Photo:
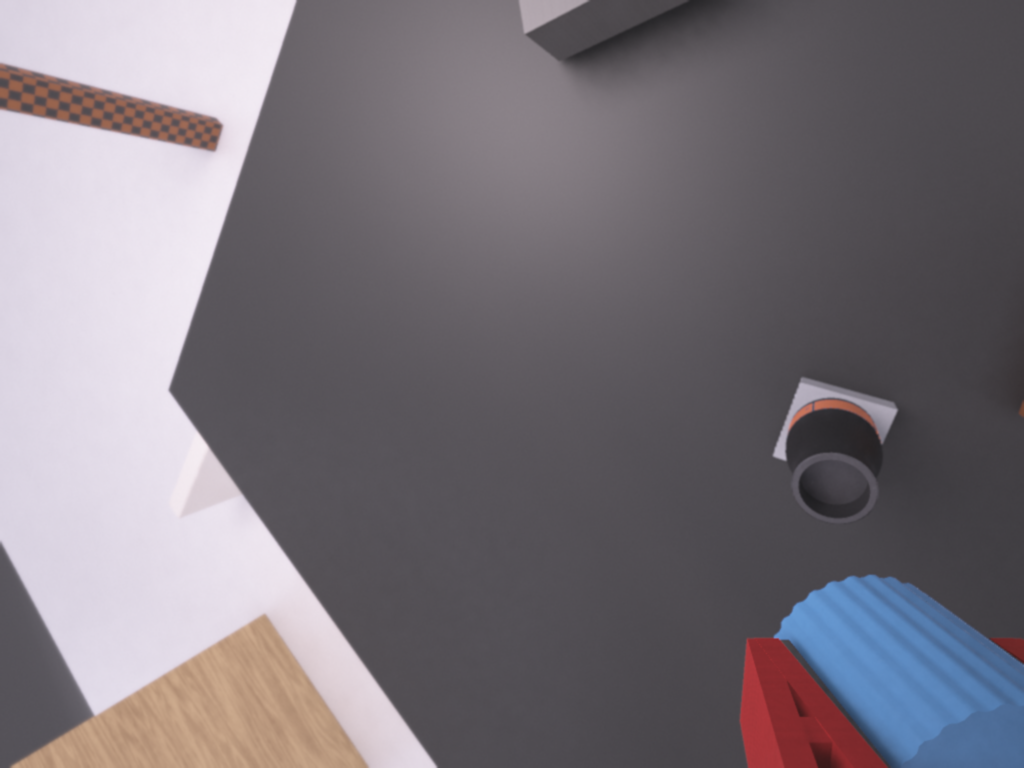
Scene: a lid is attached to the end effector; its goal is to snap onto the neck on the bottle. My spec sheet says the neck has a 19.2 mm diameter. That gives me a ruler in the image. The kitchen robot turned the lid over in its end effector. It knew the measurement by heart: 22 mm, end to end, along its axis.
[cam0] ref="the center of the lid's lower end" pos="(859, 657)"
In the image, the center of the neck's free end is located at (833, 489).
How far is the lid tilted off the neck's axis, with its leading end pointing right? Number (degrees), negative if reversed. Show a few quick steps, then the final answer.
Leading end at (859, 657)
10 mm back along its center line: (913, 715)
If it were straight, that would be at (863, 708)
The difference has a component of 52.6 px right
At about 10.35 px/mm, that's 52.6 / 10.35 = 5.1 mm
Its rear end leans asin(5.1 / 10) = 31° that way, so its leading end points left
Final answer: -31
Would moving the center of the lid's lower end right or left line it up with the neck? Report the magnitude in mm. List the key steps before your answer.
Leading end at (859, 657), neck at (833, 489)
Gap along the axis ≈ 70.7 mm
Pushed straight on, it lands at (844, 484)
Its miss has a component of 11.6 px right
Scale that way ≈ 4.62 px/mm
Offset = 11.6 / 4.62 = 2.5 mm
Final answer: 2.5 mm left
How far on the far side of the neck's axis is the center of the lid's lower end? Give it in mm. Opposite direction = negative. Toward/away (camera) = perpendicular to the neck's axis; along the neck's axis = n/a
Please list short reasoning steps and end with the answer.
Leading end at (859, 657), neck at (833, 489)
Gap along the axis ≈ 70.7 mm
Pushed straight on, it lands at (844, 484)
Its miss has a component of 5.3 px closer to the camera
Scale that way ≈ 3.75 px/mm
Offset = 5.3 / 3.75 = 1.4 mm
Final answer: -1.4
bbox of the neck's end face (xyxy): [791, 453, 878, 524]
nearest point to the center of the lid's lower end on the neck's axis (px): (838, 663)
